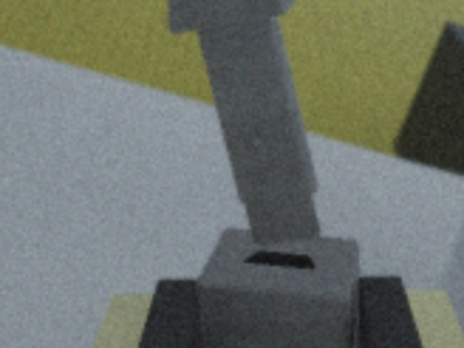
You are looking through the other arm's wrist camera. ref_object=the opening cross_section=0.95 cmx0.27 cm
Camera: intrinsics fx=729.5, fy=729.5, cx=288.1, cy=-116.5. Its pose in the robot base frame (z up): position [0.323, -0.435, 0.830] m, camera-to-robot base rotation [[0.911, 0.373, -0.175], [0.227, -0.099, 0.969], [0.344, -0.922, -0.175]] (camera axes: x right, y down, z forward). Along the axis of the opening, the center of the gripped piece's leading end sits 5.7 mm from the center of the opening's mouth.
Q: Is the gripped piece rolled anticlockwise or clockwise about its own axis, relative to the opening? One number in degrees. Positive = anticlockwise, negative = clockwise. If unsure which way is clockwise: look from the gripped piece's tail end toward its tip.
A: -1
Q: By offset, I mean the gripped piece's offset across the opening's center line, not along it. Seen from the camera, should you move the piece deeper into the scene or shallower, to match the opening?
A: Deeper
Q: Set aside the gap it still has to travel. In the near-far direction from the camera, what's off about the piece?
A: It's too near the camera.
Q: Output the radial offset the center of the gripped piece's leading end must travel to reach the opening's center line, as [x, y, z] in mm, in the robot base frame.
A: [-2.0, 3.8, -0.8]
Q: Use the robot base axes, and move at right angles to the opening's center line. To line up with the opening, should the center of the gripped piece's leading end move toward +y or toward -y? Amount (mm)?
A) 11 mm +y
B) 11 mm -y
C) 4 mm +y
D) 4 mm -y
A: C
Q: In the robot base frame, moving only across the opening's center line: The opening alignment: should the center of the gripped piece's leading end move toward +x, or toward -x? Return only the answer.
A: -x
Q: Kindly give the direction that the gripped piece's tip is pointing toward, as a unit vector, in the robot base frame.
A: [0.55, 0.04, -0.83]
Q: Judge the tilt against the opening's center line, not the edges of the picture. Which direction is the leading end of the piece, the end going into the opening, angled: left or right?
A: right
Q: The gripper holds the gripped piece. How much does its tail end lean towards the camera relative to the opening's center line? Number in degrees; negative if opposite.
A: -1
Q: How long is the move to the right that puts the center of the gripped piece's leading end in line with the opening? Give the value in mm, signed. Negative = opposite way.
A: -1
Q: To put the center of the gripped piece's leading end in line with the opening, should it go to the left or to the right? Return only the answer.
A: left
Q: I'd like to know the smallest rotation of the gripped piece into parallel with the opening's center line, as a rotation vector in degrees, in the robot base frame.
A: [-2, 12, -1]
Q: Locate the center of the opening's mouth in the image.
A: (281, 259)
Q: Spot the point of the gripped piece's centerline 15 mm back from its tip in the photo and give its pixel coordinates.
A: (262, 126)
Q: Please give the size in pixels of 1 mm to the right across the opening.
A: 7.4
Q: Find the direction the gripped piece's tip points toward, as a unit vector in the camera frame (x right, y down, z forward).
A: [0.23, 0.97, 0.09]
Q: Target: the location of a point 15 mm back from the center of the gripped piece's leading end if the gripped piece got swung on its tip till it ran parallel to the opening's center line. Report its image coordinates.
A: (286, 123)
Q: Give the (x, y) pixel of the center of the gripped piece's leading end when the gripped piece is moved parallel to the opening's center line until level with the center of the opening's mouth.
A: (290, 279)
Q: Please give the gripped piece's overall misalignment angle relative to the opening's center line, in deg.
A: 12
